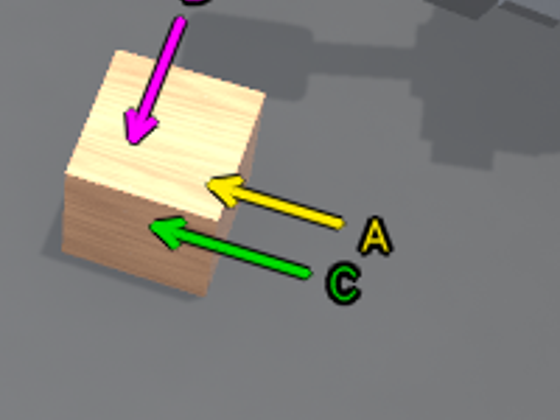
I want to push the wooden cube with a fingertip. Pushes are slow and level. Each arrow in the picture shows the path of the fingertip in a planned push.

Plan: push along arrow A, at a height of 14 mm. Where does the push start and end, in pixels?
From [339, 223] to [213, 185]

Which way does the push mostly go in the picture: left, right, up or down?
left

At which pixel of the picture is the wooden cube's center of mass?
[161, 174]

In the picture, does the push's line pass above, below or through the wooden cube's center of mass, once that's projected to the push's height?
Above it

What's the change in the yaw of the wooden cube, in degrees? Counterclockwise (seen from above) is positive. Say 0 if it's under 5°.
15
